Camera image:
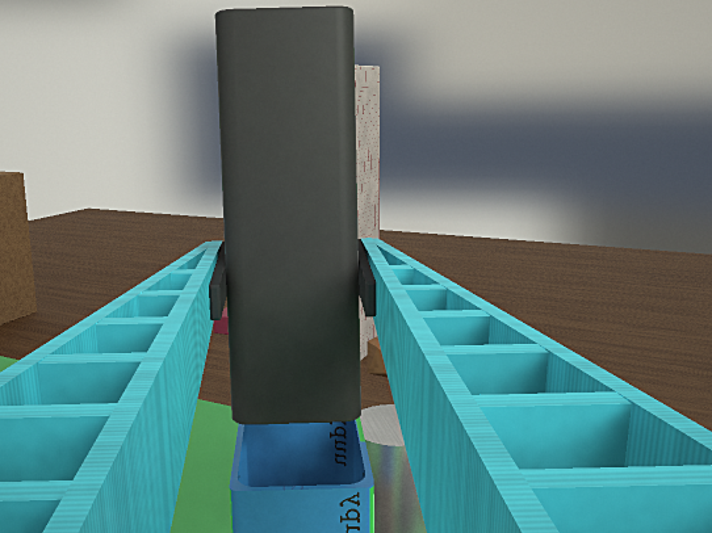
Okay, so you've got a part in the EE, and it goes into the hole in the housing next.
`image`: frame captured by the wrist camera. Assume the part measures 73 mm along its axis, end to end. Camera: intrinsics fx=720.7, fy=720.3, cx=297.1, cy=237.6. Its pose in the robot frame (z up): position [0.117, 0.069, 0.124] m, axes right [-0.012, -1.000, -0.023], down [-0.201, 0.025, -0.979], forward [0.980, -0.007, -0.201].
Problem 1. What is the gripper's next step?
Tilt the part's rear end 5 degrees toward the viewer, pivoting on its bottom. Shift the part 0.6 mm to the right and 3.3 mm away from the viewer. Then guide it straight in.
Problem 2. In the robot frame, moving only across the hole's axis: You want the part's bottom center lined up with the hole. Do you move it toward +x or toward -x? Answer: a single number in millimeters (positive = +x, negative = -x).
3.3
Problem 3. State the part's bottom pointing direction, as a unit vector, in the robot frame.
[-0.08, -0.01, -1.00]
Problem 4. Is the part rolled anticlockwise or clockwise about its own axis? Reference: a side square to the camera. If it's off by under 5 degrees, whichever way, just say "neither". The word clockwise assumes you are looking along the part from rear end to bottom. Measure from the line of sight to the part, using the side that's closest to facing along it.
neither
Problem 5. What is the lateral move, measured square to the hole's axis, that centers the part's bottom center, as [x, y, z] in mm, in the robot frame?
[3.3, -0.6, 0.0]
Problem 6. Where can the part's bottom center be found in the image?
x=296, y=394
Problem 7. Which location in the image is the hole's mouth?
x=300, y=444
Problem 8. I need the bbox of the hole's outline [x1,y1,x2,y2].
[235, 409, 367, 487]
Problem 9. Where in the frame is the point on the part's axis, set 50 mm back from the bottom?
x=288, y=143
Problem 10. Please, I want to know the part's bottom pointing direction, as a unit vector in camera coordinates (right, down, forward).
[0.03, 0.99, 0.12]
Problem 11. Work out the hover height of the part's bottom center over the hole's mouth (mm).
12.5 mm
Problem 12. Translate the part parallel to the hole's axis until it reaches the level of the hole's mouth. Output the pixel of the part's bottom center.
x=297, y=452
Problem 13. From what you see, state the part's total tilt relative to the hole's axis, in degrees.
5 degrees
